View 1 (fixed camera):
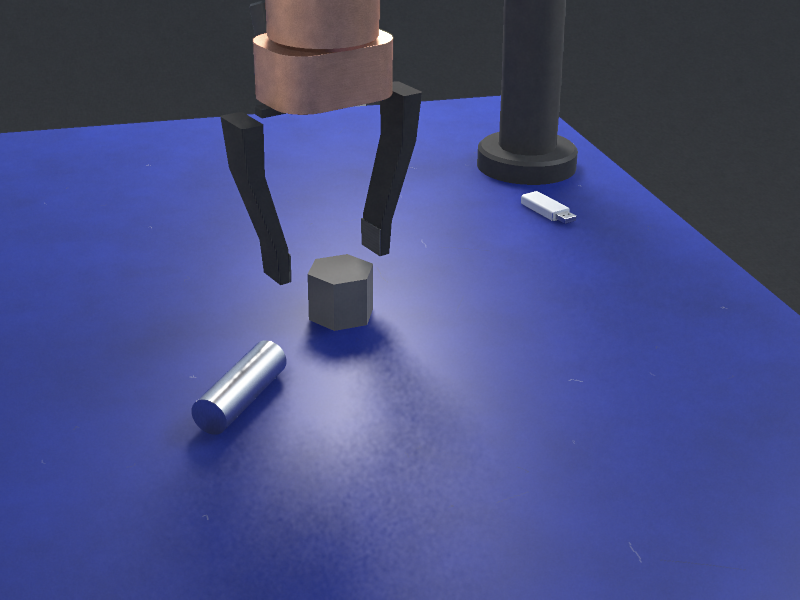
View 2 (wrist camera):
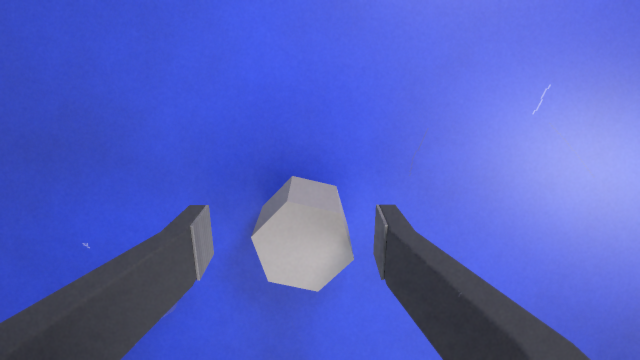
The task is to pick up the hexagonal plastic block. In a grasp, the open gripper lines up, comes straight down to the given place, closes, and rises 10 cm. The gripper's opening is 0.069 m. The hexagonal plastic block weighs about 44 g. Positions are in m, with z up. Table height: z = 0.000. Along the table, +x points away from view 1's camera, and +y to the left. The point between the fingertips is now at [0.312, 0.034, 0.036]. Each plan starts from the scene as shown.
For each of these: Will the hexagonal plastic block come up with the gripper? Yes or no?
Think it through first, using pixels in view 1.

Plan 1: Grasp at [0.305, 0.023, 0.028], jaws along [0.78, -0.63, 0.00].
Open fingertips: [308, 297] and [376, 261]
Their height above the table: 0.028 m
Way in: clear.
The fingers overlap it by 0.007 m from their tips.
Width at the pads: 0.039 m
Once gripped, the pads press on it head-on.
Weight: about 44 g
Center of mass: [340, 291], 0.002 m horizontally from the middle of where it's gripped
The pads can hold that.
Answer: Yes

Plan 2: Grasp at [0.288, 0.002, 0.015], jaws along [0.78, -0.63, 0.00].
Open fingertips: [339, 327] and [405, 289]
Their height above the table: 0.015 m
Way in: clear.
The fingers overlap it by 0.020 m from their tips.
They meet a corner or a slope.
That's too steep for friction to hold.
Answer: No

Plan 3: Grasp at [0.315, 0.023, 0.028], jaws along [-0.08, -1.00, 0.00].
Open fingertips: [294, 269] and [394, 274]
Their height above the table: 0.028 m
Way in: clear.
The fingers overlap it by 0.007 m from their tips.
Width at the pads: 0.040 m
Once gripped, the pads press on it head-on.
Weight: about 44 g
Center of mass: [340, 291], 0.009 m horizontally from the middle of where it's gripped
The pads can hold that.
Answer: Yes

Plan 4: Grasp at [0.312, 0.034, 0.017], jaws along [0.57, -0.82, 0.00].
Open fingertips: [284, 300] and [370, 275]
Their height above the table: 0.017 m
Way in: clear.
The fingers overlap it by 0.017 m from their tips.
Width at the pads: 0.043 m
Once gripped, the pads press on it about 10° from head-on.
Weight: about 44 g
Center of mass: [340, 291], 0.011 m horizontally from the middle of where it's gripped
The pads can hold that.
Answer: Yes

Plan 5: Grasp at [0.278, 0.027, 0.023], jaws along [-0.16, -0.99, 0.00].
Open fingertips: [284, 300] and [388, 309]
Their height above the table: 0.023 m
Way in: clear.
The fingers overlap it by 0.012 m from their tips.
They meet a corner or a slope.
That's too steep for friction to hold.
Answer: No

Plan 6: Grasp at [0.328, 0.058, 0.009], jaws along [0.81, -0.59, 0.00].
Open fingertips: [262, 305] and [326, 269]
Their height above the table: 0.009 m
Way in: clear.
Between the pads: nothing. They close 0.005 m to the side of it.
Answer: No
